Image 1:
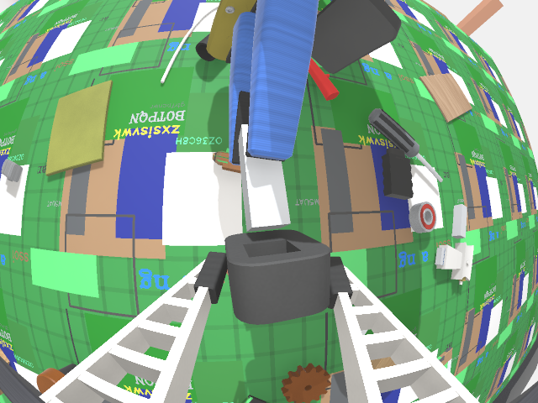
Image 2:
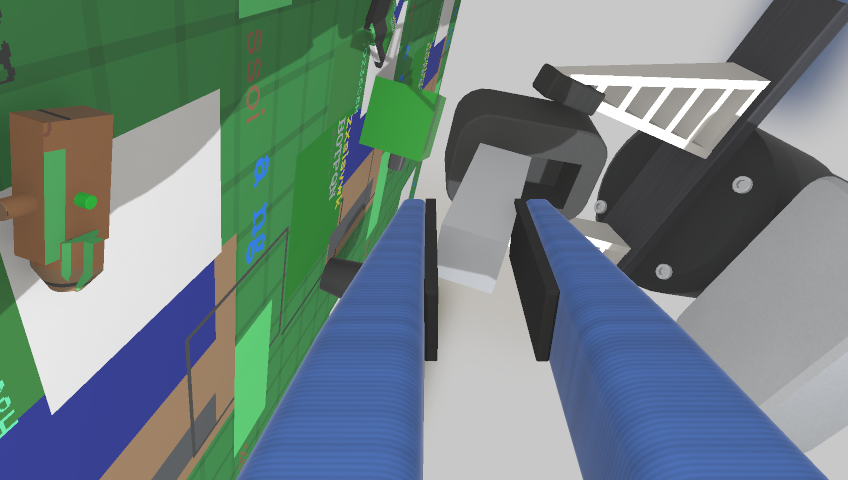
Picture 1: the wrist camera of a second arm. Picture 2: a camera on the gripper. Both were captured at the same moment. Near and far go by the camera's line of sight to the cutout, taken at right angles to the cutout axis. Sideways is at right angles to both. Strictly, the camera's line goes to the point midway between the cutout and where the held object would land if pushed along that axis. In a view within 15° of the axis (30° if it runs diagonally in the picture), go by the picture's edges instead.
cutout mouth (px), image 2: (546, 183)
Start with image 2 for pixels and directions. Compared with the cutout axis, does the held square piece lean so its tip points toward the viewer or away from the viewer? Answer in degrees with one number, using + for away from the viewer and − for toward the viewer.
8
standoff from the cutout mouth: 3.0 mm
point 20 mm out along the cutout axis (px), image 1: (265, 173)
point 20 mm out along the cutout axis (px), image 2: (563, 232)
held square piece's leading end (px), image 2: (499, 172)
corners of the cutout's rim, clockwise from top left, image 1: (242, 244), (285, 239), (301, 250), (248, 257)
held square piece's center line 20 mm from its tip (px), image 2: (483, 216)
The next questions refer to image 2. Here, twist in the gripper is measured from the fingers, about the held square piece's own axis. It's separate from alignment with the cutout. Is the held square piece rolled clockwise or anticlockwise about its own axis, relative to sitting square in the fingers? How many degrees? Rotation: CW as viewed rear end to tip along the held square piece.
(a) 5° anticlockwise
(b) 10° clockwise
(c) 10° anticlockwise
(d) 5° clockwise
b
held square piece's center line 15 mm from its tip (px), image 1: (262, 184)
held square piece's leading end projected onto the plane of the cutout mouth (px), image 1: (268, 237)
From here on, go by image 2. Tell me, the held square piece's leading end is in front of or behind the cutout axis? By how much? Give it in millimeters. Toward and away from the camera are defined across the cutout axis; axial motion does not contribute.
8.9 mm in front
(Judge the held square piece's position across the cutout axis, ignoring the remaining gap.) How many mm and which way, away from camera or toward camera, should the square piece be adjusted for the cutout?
8.9 mm away from the camera.
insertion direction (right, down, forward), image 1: [0.06, 1.00, 0.06]
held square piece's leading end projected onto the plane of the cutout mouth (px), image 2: (497, 166)
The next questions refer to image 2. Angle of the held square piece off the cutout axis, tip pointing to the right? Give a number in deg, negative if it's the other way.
14
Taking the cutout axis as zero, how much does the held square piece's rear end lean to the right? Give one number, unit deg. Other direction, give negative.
-14
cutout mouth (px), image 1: (269, 247)
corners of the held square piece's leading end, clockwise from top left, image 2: (480, 142), (531, 157), (517, 201), (469, 186)
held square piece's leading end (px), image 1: (267, 228)
